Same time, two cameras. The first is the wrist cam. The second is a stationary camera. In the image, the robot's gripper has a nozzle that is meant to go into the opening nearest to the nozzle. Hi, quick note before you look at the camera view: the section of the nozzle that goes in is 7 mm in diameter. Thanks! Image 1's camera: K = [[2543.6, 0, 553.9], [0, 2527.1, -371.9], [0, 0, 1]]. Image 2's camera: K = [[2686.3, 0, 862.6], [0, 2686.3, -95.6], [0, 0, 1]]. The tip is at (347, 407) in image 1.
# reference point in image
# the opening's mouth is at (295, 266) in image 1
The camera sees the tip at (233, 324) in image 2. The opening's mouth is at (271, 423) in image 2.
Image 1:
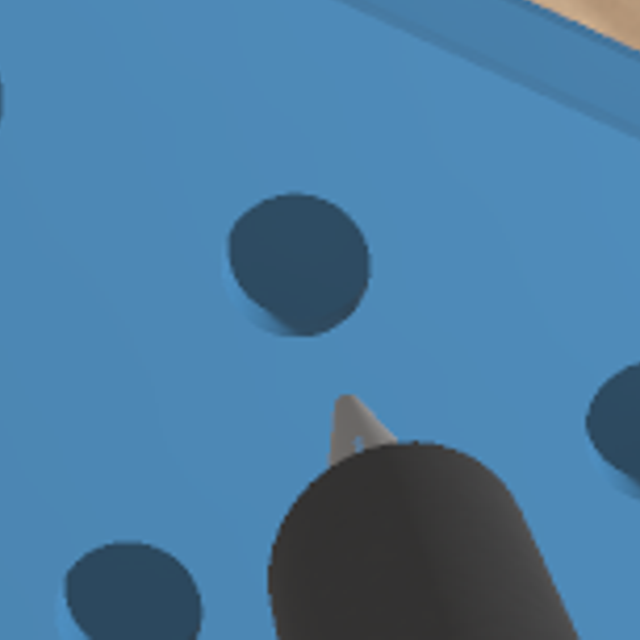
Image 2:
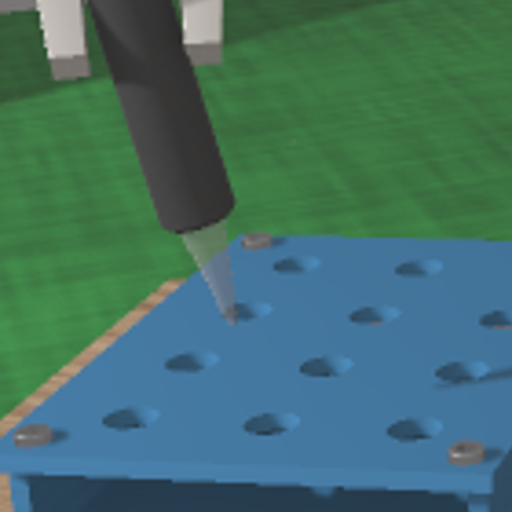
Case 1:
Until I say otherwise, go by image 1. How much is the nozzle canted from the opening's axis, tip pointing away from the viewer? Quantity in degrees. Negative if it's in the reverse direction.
4
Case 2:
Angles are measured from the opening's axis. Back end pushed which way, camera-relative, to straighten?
Away from the camera.
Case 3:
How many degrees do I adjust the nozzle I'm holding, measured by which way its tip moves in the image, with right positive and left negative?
11°
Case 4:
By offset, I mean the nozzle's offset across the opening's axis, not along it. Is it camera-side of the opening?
No.
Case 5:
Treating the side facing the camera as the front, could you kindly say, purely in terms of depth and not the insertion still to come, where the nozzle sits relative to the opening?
Behind it
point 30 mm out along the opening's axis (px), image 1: (228, 496)
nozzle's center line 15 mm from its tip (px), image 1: (389, 534)
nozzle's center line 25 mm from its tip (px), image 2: (185, 174)
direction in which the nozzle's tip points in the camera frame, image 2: [0.22, 0.94, 0.27]
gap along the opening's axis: 16.0 mm
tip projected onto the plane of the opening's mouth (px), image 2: (242, 423)
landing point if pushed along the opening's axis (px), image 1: (370, 294)
